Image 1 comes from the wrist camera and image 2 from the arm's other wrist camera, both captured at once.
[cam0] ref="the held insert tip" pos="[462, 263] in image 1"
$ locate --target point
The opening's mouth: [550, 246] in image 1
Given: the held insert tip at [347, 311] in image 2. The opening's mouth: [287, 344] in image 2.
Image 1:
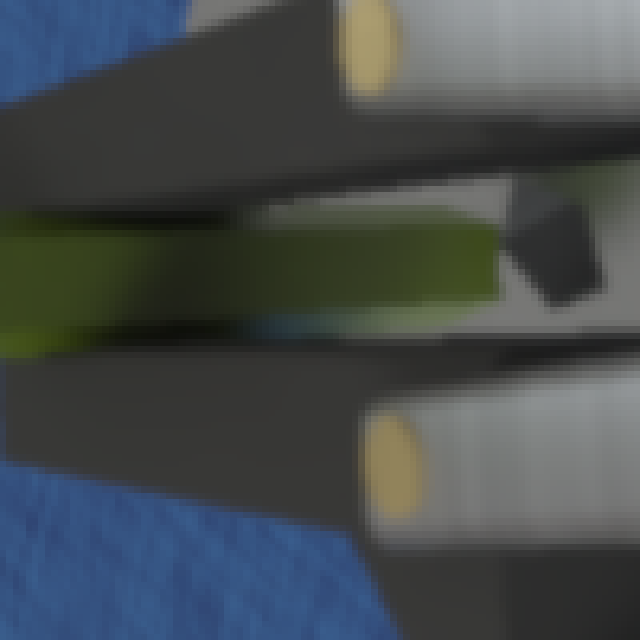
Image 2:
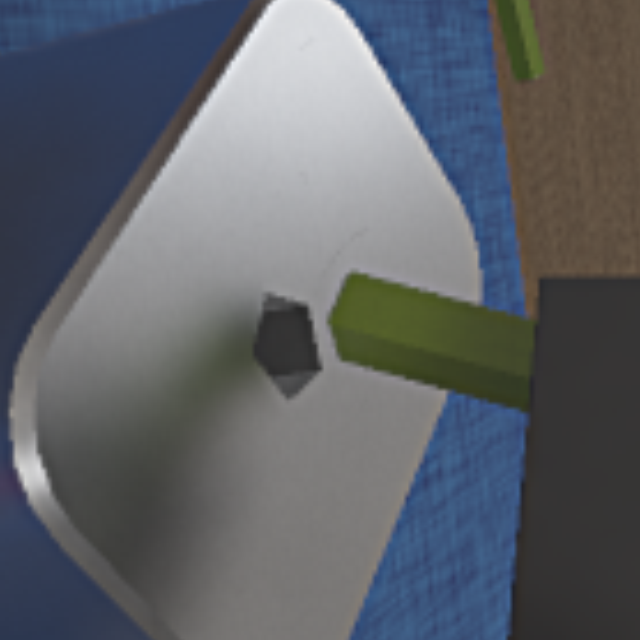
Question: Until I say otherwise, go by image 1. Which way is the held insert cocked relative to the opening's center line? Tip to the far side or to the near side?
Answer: Far side
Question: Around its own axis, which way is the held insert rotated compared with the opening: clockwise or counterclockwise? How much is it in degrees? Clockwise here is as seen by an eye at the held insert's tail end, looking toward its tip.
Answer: Counterclockwise, 3°
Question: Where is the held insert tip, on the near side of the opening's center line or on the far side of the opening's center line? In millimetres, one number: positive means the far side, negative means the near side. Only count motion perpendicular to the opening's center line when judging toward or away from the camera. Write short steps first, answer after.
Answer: Image 1: tip at [462, 263], opening at [550, 246]
Image 2: tip at [347, 311], opening at [287, 344]
Let g be the gap along the axis, d the offset away from image 1's camera, and s the offset downward in image 1
s ≈ -2.1 mm
In image 1 it looks 6.1 mm out along the axis: 0.77 g + 0.64 d = 6.1
In image 2 it looks -2.3 mm across the axis (down is positive): -0.89 d - 0.46 s = -2.3
Solving: g = 4.9 mm, d = 3.7 mm
Answer: 3.7
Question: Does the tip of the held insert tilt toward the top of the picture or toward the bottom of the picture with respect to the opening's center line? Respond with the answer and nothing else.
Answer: Down
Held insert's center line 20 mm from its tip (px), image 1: [275, 272]
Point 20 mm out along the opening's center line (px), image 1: [355, 361]
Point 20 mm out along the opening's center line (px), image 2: [466, 317]
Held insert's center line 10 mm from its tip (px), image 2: [440, 336]
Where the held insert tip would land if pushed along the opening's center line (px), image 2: [306, 317]
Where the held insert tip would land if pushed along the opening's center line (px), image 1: [507, 237]
